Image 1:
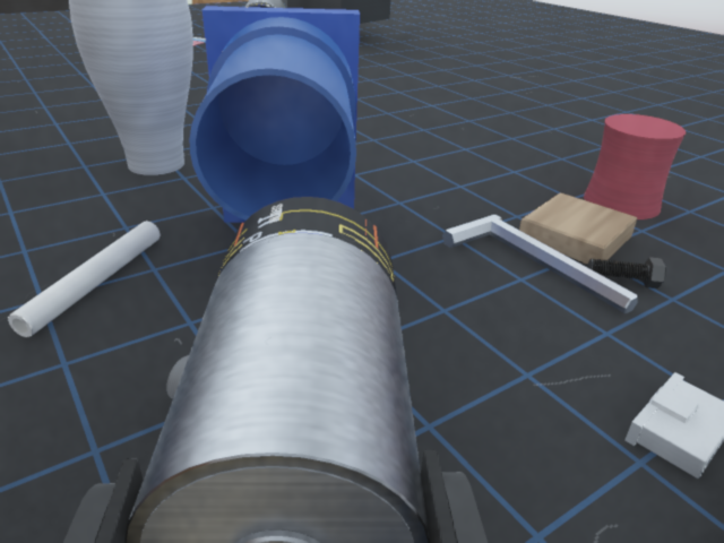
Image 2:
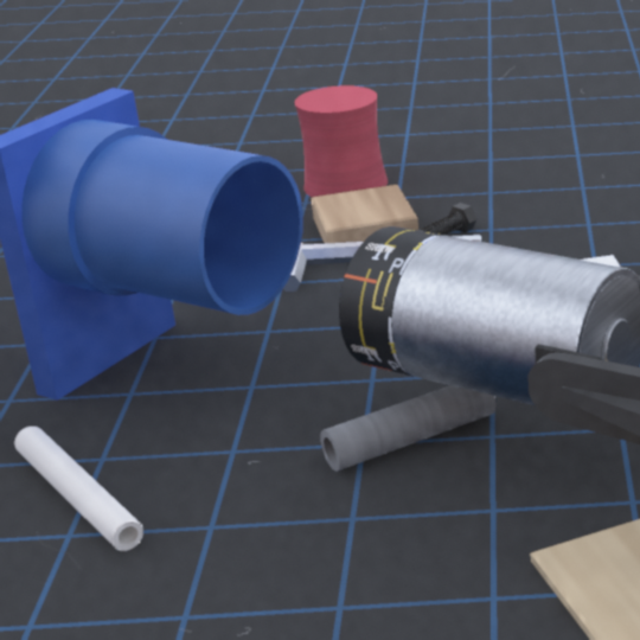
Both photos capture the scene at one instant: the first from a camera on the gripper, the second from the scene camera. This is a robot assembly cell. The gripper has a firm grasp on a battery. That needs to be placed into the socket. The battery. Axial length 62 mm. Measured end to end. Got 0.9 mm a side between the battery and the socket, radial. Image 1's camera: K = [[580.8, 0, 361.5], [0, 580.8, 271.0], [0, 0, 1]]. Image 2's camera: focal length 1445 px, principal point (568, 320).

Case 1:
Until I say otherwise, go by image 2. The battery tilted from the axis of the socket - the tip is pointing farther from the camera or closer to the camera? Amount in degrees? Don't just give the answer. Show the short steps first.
If it were straight, the battery would be seen about 58° from end-on
It's seen about 55° from end-on
Its back end leans 58 - 55 = 3° closer to the camera, so its tip points farther from the camera
=> farther, 3°

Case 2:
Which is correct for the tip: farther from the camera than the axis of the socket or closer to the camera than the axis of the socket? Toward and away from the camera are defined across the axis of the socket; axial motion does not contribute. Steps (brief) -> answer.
Image 2: tip at (382, 296), socket at (253, 235)
Image 1: tip at (309, 272), socket at (274, 153)
Let g be the gap along the axis, d the offset away from image 2's camera, and s the offset downward in image 2
s ≈ 7.8 mm
In image 2 it looks 31.2 mm out along the axis: 0.79 g + 0.61 d - 0.01 s = 31.2
In image 1 it looks 10.8 mm across the axis (right is positive): 0.95 d - 0.32 s = 10.8
Solving: g = 28.8 mm, d = 14.0 mm
=> farther

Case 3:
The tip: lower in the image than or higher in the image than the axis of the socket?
lower

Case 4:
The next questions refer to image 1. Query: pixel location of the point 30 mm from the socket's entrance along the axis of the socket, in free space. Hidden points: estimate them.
(264, 213)

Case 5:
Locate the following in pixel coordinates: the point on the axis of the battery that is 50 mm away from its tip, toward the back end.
(288, 478)

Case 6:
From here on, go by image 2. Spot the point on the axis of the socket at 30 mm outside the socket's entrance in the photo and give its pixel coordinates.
(360, 256)

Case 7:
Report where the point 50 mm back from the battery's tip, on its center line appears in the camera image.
(568, 335)

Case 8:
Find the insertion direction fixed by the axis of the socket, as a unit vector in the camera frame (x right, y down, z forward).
[-0.89, -0.18, 0.42]

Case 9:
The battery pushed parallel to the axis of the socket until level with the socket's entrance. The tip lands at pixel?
(282, 275)

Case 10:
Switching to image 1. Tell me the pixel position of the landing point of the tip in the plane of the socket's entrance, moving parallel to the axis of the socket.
(311, 208)

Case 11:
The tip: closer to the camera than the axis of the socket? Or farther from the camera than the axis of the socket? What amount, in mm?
farther, 12.9 mm
